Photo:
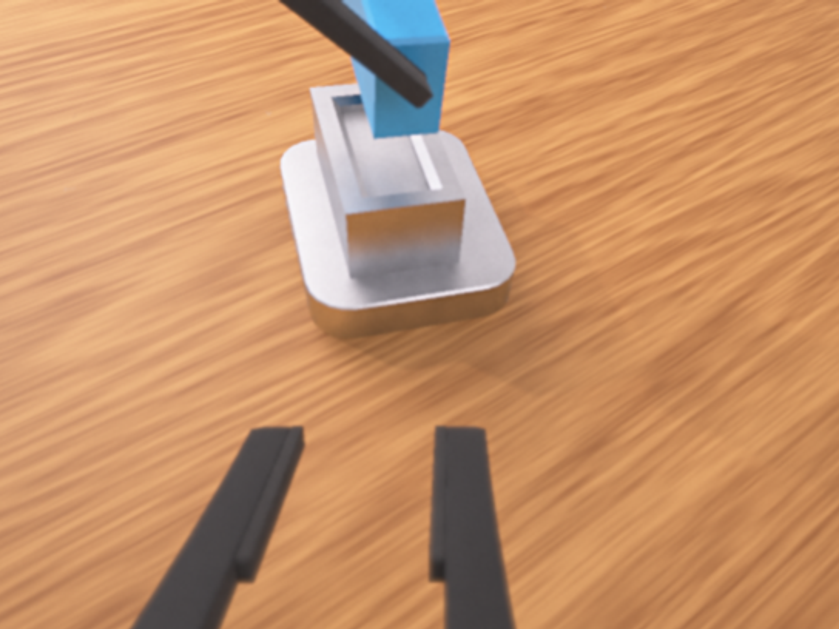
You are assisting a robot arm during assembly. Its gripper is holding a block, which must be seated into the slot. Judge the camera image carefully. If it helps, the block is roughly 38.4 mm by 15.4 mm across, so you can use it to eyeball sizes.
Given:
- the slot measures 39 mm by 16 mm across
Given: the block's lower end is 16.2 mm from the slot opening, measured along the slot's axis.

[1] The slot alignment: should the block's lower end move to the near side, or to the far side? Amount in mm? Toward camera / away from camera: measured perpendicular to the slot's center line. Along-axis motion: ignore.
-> 0 mm
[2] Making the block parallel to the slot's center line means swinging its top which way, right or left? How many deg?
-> Left, 2 deg
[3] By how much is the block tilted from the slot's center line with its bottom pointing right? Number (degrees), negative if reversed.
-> -2
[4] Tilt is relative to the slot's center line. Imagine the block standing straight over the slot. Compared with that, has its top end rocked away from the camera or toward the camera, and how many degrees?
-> Toward the camera, 8 degrees.
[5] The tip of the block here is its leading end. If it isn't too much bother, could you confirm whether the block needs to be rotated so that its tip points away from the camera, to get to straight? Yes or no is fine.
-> No
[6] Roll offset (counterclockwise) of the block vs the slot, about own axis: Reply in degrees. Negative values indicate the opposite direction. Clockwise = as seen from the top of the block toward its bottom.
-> 0
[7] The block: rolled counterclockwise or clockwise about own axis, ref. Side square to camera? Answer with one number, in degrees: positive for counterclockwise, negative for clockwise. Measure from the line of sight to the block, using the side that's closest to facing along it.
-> 14
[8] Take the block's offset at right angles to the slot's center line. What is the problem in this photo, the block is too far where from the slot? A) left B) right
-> B
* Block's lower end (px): [388, 82]
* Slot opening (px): [383, 139]
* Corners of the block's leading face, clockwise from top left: [346, 34], [399, 31], [433, 133], [376, 139]
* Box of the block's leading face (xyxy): [346, 31, 433, 139]
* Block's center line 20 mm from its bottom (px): [392, 6]
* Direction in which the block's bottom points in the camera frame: [-0.13, 0.48, 0.87]
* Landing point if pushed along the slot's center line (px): [388, 139]
